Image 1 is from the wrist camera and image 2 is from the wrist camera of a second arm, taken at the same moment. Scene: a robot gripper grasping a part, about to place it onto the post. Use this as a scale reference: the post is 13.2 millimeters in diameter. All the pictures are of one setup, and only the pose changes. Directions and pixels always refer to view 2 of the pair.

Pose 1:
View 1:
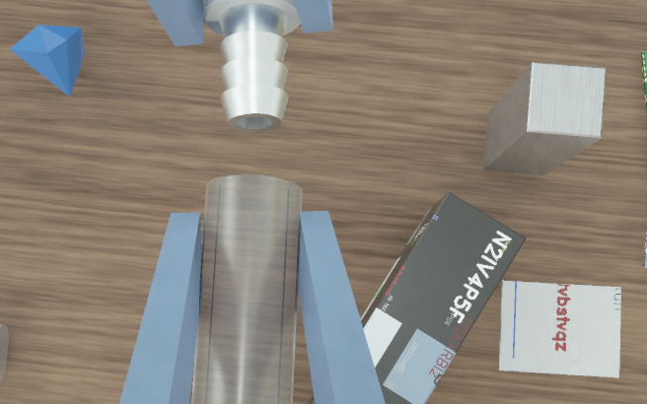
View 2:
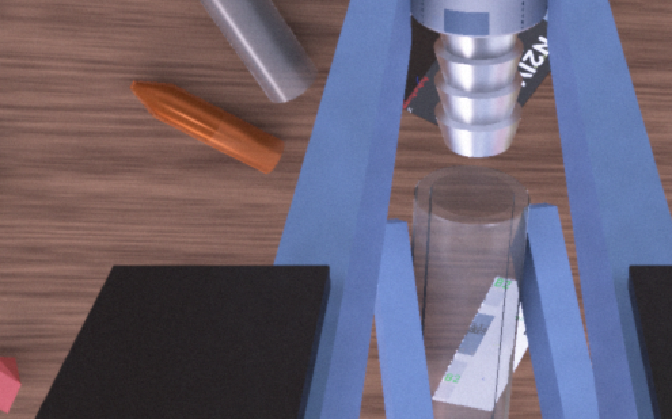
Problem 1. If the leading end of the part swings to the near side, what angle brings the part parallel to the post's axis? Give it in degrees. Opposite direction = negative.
1
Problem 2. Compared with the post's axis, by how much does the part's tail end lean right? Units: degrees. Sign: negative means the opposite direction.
-4
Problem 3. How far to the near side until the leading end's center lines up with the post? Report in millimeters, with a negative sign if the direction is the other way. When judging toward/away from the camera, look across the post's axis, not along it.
4
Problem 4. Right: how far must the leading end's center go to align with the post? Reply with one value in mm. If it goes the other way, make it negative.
1
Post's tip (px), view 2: (478, 139)

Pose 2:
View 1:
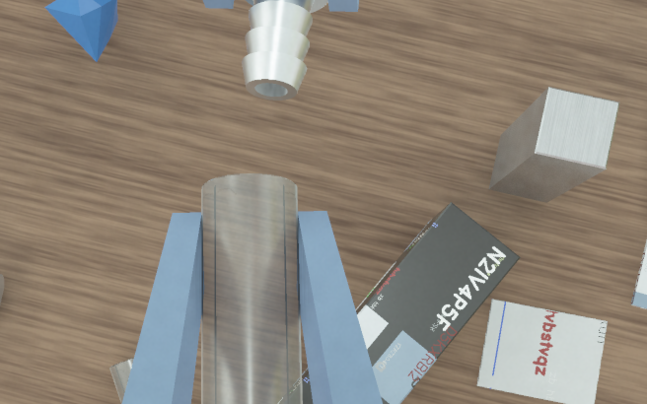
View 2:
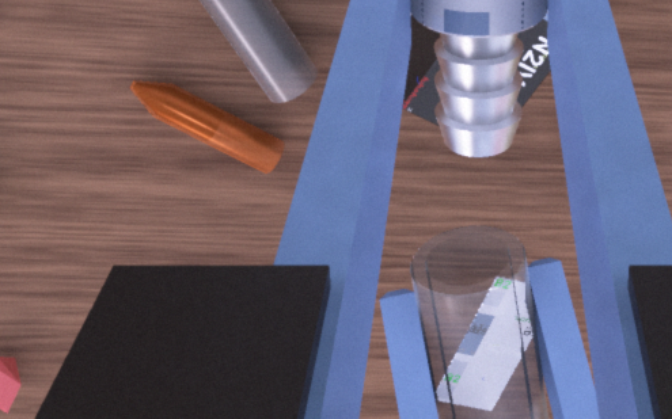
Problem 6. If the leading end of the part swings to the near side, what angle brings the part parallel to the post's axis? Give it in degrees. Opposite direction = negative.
-1
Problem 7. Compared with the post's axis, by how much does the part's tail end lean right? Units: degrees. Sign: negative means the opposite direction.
8
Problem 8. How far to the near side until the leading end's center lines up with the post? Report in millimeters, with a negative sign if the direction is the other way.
-1
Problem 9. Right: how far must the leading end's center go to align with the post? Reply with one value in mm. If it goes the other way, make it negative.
2
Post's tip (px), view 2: (478, 139)
